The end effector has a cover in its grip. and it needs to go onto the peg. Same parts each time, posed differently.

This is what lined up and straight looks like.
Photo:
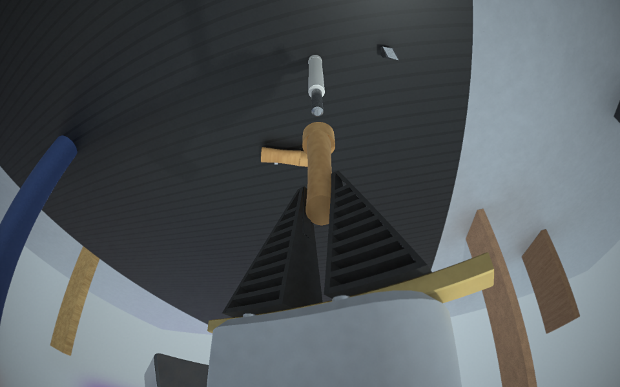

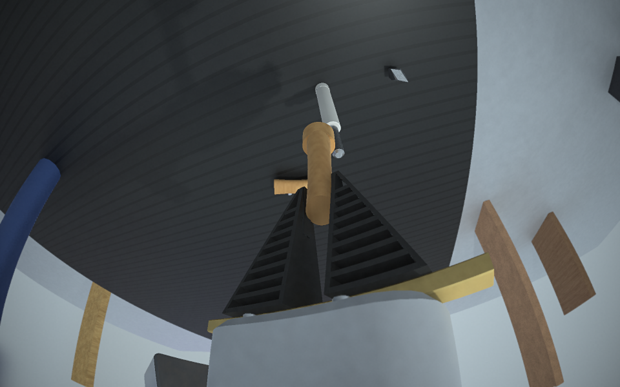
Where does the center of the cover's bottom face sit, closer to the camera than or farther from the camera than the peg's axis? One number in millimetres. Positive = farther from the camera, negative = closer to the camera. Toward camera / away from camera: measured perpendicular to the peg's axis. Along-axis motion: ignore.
-19.5
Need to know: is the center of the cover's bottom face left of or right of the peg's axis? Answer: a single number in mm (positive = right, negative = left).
-9.6
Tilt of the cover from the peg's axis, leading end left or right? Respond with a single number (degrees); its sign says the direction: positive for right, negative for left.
4
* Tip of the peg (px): [338, 155]

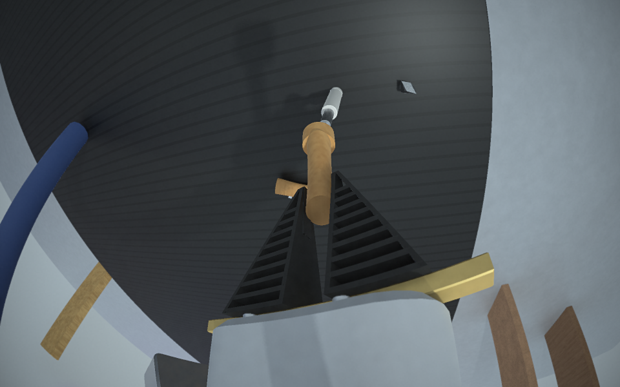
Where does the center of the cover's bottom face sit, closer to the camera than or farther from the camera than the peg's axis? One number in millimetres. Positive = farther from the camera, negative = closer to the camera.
-1.7
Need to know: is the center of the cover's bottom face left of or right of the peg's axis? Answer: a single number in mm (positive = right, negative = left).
-1.8
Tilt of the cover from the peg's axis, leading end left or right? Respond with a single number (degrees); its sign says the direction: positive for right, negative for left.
-13
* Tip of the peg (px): [324, 126]

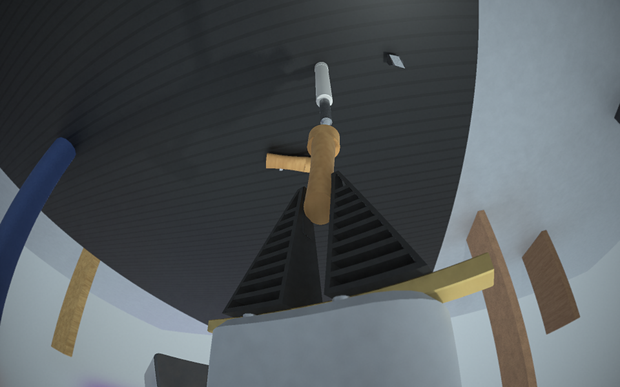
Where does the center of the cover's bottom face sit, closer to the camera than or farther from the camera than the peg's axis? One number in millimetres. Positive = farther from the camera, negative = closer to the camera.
-3.9
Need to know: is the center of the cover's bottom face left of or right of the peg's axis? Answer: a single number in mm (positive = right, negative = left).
-2.0
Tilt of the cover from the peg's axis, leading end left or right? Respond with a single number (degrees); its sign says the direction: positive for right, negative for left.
4
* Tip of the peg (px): [326, 123]

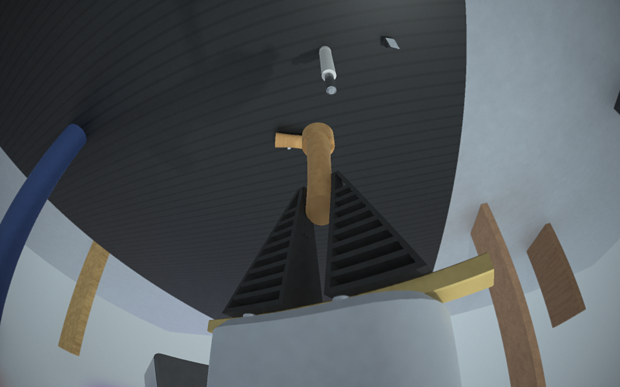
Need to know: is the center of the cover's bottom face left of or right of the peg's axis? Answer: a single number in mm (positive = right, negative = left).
-11.8
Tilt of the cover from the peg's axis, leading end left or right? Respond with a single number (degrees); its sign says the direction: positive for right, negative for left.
0
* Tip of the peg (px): [331, 91]

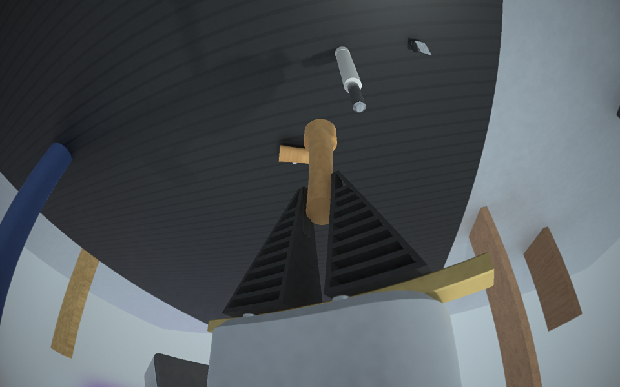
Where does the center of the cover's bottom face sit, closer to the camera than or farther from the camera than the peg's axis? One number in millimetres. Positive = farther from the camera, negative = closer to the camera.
5.7
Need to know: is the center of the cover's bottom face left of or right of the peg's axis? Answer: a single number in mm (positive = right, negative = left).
-25.1
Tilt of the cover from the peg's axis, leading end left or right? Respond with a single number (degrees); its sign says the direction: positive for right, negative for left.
2
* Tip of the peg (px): [359, 108]

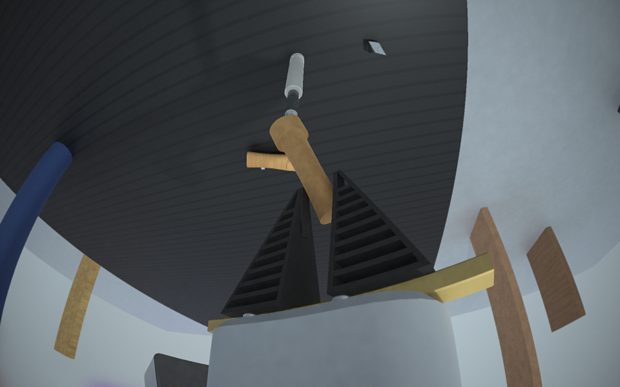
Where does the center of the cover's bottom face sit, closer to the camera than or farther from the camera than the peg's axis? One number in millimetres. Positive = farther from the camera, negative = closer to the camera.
-2.6
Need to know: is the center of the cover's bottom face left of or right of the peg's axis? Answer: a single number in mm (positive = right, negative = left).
-2.8
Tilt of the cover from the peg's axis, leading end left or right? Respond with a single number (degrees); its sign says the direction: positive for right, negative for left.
-28
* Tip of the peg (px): [291, 116]

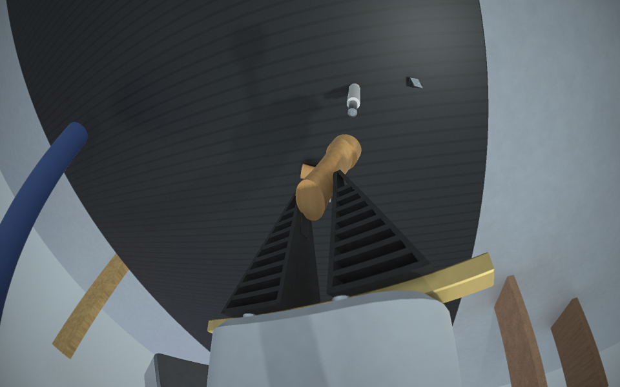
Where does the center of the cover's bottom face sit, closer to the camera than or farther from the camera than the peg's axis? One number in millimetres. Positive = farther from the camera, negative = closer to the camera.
1.0
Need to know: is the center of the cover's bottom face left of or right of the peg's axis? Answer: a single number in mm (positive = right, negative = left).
-1.3
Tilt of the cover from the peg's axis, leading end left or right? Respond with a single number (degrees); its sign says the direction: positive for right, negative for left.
13
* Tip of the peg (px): [352, 113]
